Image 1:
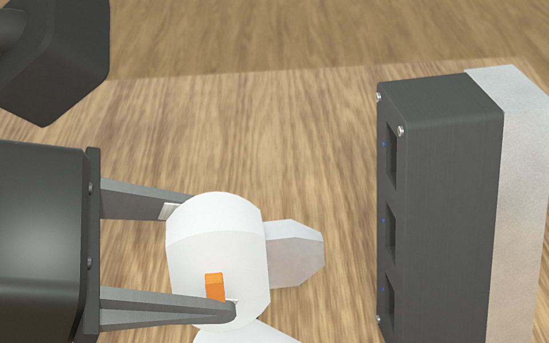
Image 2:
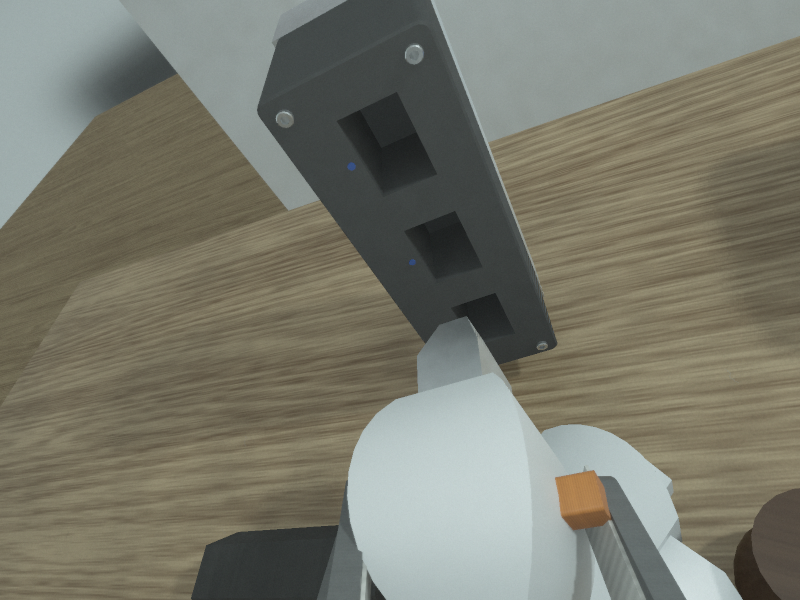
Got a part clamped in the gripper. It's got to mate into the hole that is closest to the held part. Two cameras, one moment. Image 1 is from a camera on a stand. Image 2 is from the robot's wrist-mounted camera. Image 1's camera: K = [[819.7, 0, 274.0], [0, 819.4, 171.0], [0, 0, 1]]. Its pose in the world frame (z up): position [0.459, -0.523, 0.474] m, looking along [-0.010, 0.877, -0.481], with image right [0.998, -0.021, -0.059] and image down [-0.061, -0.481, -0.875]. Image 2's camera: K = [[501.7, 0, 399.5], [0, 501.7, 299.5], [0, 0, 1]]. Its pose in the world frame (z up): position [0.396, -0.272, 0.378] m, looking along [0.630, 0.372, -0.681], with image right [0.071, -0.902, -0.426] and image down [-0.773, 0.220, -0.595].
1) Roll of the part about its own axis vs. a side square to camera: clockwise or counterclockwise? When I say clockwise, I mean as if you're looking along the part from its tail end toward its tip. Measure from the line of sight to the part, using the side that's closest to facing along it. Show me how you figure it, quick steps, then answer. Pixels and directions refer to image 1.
Across its tip, its midline runs from (322, 237) to (323, 260)
Square to the camera, that would run from (321, 235) to (324, 262)
So it's rolled about 32° clockwise
=> Clockwise

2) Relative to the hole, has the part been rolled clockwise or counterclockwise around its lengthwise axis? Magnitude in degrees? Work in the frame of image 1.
Counterclockwise, 3°

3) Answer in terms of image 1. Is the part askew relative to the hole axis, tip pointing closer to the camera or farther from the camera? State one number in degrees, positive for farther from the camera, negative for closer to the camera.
-2

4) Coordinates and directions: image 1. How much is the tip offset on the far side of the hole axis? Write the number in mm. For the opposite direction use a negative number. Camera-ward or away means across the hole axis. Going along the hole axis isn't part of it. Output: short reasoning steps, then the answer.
Image 1: tip at (322, 248), hole at (390, 233)
Image 2: tip at (461, 332), hole at (444, 249)
Let g be the gap along the axis, d the offset away from image 1's camera, and s the offset downward in image 1
s ≈ 2.7 mm
In image 1 it looks 28.9 mm out along the axis: 0.97 g + 0.23 d = 28.9
In image 2 it looks 1.0 mm across the axis (right is positive): -0.65 d + 0.76 s = 1.0
Solving: g = 29.4 mm, d = 1.6 mm
=> 1.6

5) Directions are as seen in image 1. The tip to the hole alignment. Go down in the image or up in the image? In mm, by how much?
Up, 2.7 mm

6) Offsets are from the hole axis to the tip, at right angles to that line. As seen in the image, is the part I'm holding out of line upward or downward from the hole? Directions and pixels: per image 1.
downward

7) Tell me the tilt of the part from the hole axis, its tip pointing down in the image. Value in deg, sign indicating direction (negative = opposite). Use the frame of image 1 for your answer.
1

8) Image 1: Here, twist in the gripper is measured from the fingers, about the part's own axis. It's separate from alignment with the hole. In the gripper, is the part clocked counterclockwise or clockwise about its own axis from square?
Counterclockwise
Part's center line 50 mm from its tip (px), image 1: (204, 262)
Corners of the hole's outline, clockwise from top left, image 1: (385, 199), (395, 218), (395, 267), (385, 247)
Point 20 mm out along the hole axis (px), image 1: (344, 239)
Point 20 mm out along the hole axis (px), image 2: (452, 299)
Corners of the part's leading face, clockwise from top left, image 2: (439, 324), (466, 316), (483, 340), (457, 348)
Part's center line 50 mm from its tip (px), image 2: (484, 537)
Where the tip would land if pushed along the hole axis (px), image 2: (449, 256)
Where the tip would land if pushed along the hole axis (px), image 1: (390, 239)
